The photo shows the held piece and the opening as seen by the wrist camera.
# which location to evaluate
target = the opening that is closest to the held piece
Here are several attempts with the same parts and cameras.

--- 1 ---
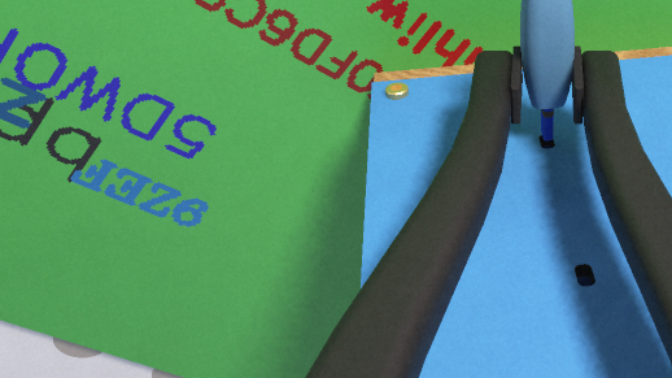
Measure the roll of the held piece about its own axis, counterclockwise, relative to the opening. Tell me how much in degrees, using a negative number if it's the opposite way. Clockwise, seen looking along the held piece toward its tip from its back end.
0

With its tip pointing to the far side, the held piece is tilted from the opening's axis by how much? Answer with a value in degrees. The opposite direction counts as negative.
0

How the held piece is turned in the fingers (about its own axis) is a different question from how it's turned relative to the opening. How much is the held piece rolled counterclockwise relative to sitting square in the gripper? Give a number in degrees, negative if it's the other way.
10

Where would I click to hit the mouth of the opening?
(546, 141)

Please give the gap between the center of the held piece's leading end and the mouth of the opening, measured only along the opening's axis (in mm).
1.7 mm

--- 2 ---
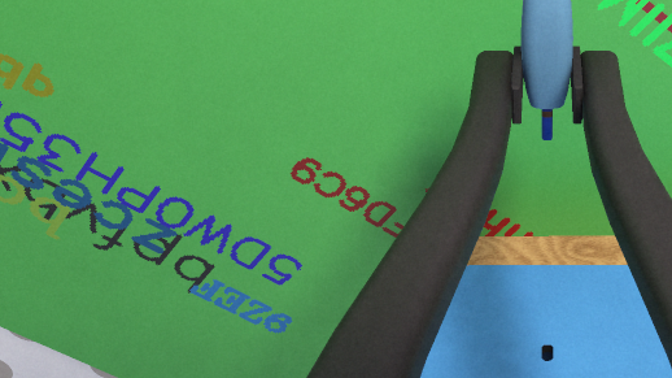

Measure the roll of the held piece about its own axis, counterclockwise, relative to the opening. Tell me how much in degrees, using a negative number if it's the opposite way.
0

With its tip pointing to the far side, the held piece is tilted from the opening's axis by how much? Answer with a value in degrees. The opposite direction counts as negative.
0

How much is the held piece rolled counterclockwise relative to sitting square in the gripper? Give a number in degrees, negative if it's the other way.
0

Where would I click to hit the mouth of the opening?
(547, 352)

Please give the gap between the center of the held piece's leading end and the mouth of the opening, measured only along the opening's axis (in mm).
63.7 mm

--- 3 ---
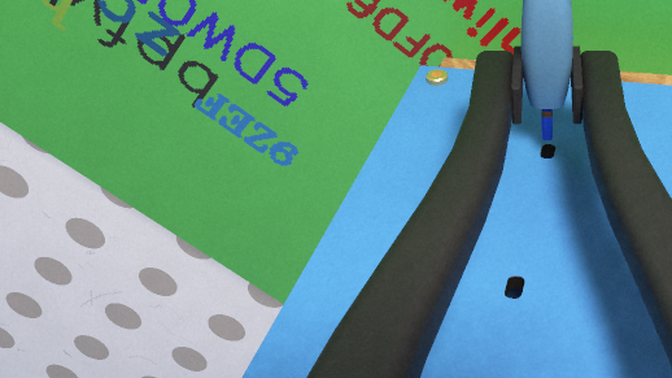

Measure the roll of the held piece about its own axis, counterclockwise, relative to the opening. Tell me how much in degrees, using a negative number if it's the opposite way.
9

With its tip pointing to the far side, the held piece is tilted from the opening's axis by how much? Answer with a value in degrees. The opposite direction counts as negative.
0

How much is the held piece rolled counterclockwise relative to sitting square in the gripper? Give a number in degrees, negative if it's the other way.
0

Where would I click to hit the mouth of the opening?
(548, 151)

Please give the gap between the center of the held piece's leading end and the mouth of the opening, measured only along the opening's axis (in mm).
4.0 mm

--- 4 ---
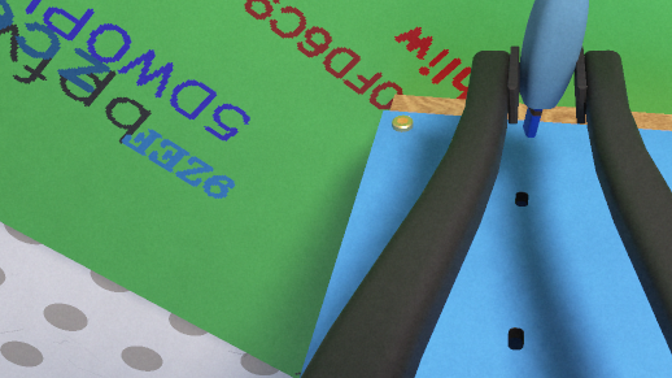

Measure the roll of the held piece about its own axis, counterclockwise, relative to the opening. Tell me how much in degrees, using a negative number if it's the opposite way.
16

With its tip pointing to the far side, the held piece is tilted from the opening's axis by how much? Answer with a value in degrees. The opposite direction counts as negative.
2

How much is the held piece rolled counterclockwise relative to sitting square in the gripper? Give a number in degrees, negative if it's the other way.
16

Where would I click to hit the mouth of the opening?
(521, 199)

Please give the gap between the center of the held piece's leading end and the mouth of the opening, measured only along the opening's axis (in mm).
20.3 mm

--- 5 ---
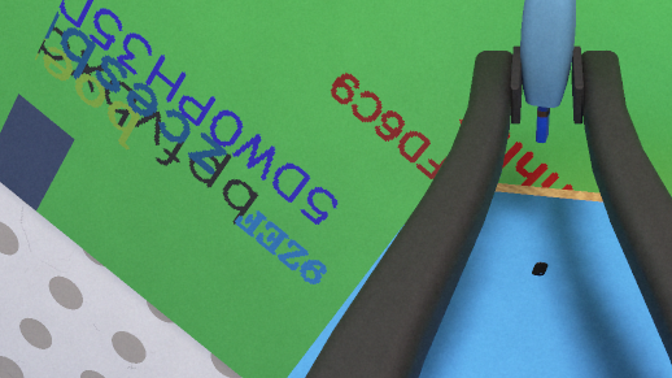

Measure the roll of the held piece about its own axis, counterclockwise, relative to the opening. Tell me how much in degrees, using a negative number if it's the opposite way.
3

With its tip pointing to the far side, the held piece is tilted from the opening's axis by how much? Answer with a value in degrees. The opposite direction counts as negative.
3

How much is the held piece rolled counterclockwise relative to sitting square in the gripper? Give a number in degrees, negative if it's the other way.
-11

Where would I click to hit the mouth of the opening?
(539, 268)

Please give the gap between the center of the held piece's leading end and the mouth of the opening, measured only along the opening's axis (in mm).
28.7 mm

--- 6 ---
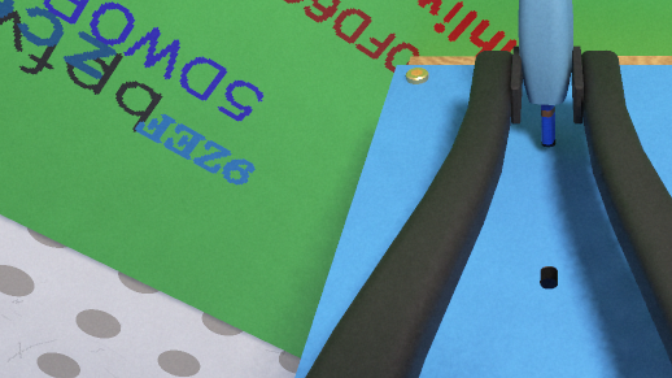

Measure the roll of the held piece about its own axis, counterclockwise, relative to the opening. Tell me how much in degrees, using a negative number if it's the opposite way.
-13

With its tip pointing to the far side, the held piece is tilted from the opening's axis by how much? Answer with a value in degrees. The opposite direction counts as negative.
-15

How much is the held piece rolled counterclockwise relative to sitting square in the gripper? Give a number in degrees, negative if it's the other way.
-13

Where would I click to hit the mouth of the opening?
(548, 139)

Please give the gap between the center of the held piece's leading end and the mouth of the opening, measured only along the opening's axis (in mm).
2.5 mm

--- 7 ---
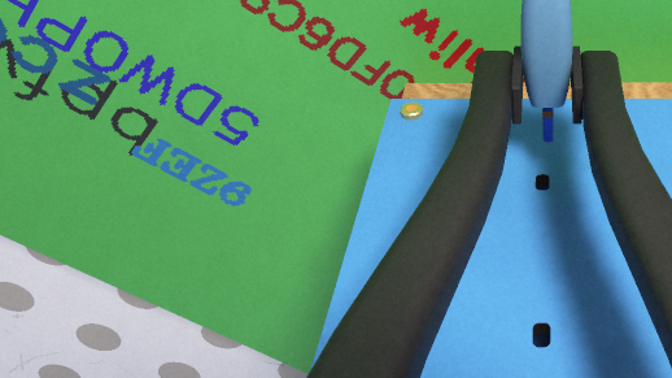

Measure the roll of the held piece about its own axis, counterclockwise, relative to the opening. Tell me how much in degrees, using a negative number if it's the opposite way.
0

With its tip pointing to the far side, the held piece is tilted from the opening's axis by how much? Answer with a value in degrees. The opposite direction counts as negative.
-6

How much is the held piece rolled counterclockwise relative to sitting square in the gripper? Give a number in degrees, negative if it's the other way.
0

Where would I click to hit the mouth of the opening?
(542, 182)

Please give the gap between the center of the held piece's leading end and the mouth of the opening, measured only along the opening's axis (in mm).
8.5 mm

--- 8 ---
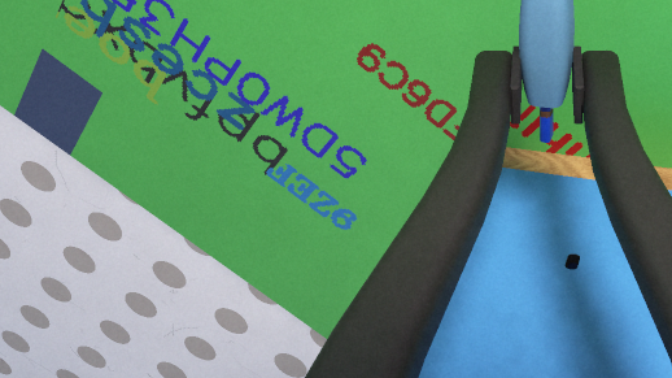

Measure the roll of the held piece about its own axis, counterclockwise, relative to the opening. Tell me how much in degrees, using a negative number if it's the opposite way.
1

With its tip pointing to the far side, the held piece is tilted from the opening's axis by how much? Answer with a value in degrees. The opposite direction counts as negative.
-5

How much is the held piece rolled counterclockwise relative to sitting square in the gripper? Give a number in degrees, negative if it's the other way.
-13

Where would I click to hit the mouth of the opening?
(572, 261)

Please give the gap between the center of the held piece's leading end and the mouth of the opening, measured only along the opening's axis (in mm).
33.2 mm
